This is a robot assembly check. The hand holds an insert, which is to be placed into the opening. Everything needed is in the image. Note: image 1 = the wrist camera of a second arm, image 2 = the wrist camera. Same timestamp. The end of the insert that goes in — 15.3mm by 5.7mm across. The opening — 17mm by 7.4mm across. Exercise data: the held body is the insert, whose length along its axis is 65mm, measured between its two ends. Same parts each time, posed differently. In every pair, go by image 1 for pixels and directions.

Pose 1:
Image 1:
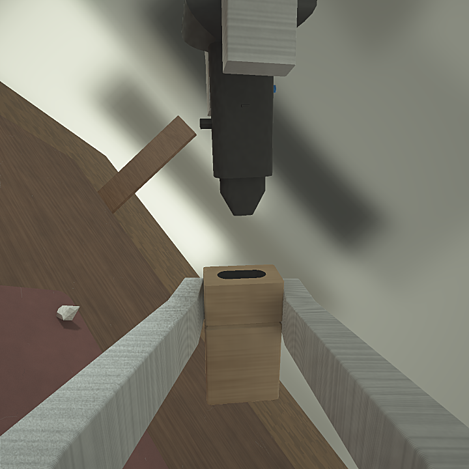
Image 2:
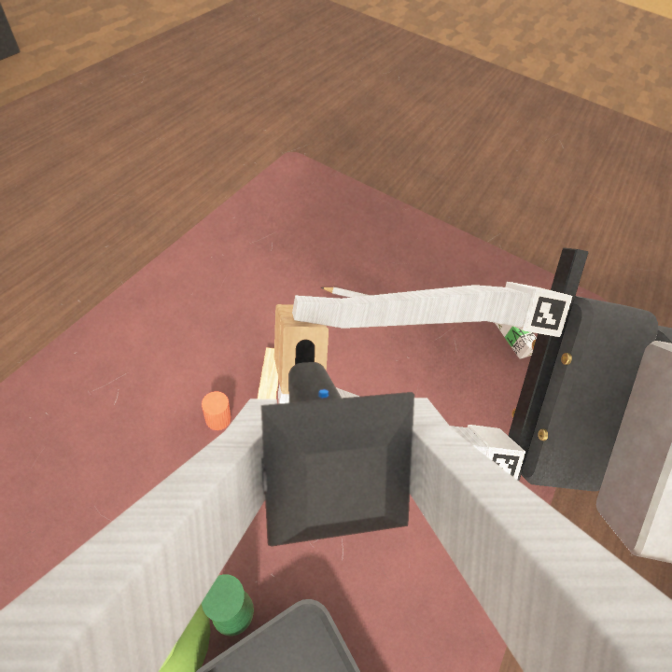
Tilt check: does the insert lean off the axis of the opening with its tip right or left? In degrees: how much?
right, 1 deg

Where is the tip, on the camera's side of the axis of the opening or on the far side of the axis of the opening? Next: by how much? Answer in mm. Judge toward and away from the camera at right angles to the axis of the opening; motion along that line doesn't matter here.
far side, 3.8 mm

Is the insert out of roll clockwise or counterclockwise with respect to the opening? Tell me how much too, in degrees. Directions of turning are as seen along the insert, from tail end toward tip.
counterclockwise, 4 deg

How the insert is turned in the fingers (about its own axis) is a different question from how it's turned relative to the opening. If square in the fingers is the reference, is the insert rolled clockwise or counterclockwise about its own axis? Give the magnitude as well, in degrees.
0 deg

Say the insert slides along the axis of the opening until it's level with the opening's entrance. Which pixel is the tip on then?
(242, 270)

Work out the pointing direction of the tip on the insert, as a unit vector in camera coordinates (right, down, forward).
[0.02, 0.95, 0.31]

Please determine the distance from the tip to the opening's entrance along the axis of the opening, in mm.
20.4 mm

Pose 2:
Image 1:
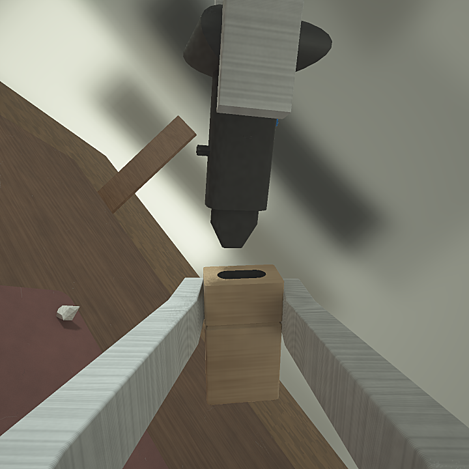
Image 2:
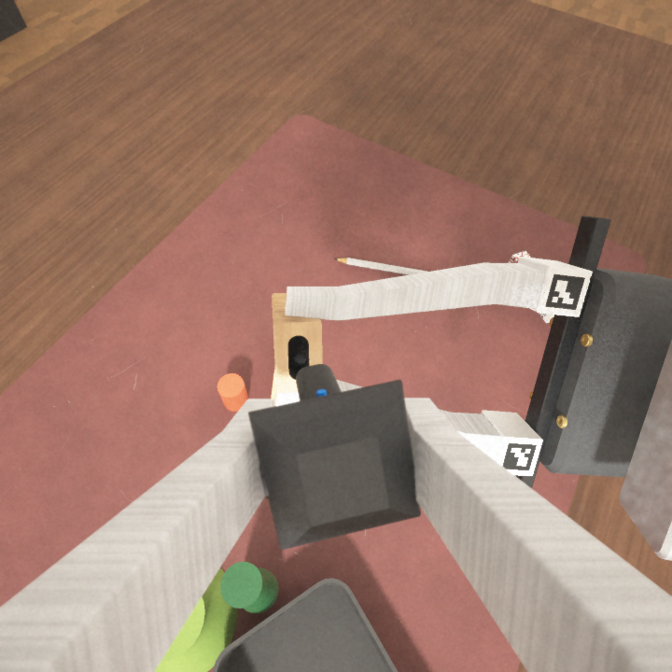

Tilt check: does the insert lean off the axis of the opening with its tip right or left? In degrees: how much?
left, 5 deg

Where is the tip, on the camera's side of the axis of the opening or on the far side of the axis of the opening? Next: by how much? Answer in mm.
camera's side, 4.5 mm

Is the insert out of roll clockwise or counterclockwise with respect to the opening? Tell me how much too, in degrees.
counterclockwise, 9 deg

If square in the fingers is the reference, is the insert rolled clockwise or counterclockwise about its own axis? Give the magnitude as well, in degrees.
counterclockwise, 9 deg

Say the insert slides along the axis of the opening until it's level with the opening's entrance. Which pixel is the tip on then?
(232, 279)

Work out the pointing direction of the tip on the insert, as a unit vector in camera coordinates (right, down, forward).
[-0.08, 0.96, 0.27]

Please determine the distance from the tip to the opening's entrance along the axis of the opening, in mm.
11.4 mm

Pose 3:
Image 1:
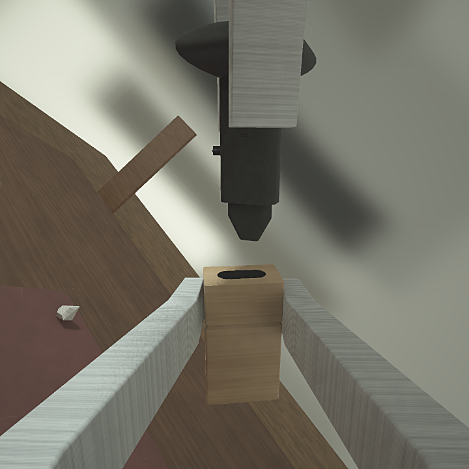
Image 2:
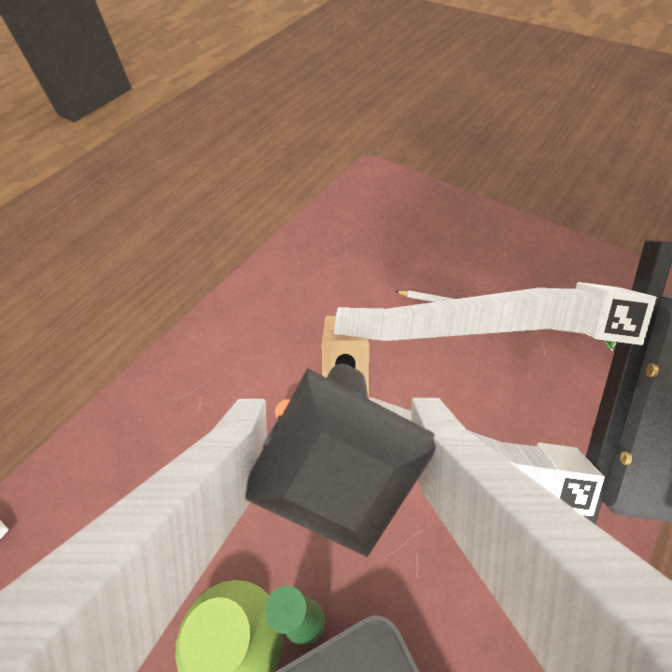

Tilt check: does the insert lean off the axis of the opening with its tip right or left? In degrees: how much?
0 deg

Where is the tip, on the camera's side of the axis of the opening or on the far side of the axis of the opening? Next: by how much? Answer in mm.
far side, 2.8 mm

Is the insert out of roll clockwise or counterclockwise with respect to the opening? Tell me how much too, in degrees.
clockwise, 29 deg

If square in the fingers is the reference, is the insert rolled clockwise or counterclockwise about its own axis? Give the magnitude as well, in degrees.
clockwise, 29 deg

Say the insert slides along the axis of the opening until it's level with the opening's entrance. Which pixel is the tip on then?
(248, 271)

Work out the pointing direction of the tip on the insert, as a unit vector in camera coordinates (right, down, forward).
[0.00, 0.96, 0.27]

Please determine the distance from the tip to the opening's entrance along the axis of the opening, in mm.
11.8 mm

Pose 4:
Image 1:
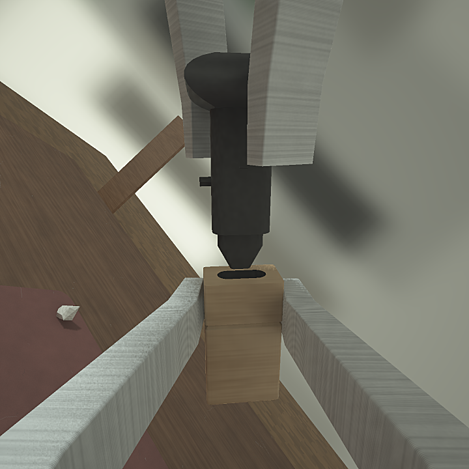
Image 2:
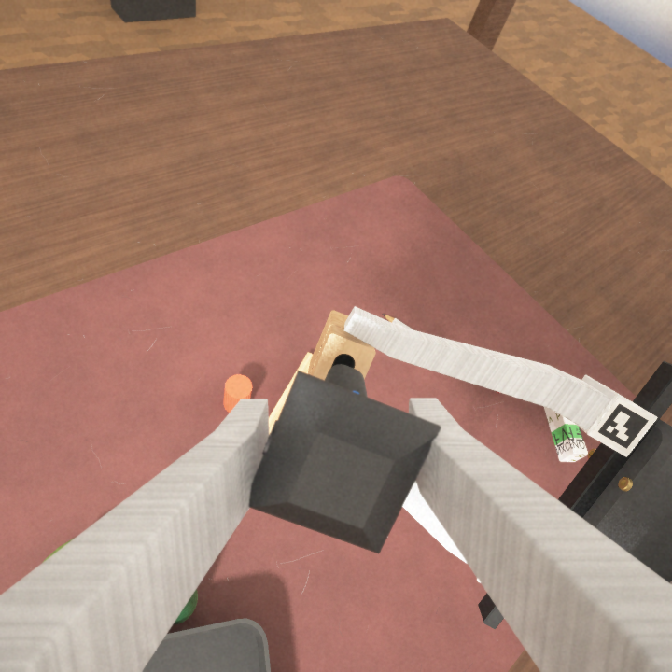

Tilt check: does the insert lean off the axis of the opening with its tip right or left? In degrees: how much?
0 deg

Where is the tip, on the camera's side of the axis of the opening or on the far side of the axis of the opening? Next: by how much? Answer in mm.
camera's side, 0.2 mm

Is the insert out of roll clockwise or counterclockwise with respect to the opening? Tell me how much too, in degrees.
0 deg

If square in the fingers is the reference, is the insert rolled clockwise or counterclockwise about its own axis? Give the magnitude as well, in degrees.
clockwise, 23 deg

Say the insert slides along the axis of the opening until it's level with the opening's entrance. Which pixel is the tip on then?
(240, 274)

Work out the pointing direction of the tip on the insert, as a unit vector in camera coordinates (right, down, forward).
[0.00, 0.96, 0.27]

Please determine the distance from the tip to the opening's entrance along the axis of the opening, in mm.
2.6 mm

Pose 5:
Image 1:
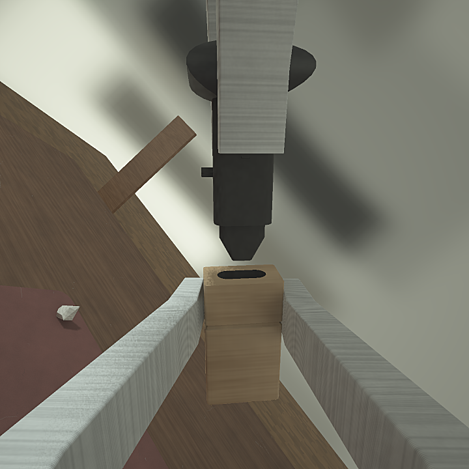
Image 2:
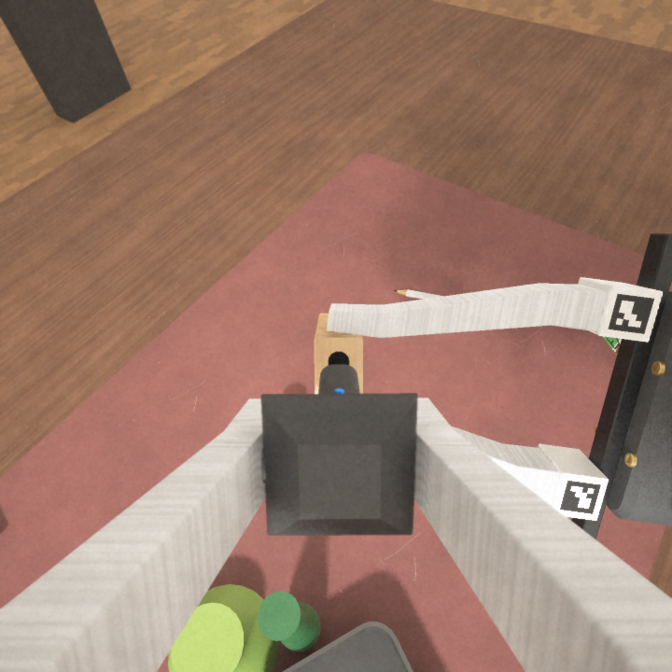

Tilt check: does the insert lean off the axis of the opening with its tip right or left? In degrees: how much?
0 deg

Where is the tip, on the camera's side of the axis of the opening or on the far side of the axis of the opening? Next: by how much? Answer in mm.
0.0 mm

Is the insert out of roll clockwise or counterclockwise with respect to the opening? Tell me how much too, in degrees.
0 deg

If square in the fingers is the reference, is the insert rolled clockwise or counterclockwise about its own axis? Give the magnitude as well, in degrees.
0 deg

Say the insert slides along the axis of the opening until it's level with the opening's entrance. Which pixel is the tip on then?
(241, 274)

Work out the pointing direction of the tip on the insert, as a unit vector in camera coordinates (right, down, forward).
[0.00, 0.96, 0.27]

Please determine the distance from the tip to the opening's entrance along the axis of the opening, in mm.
5.5 mm
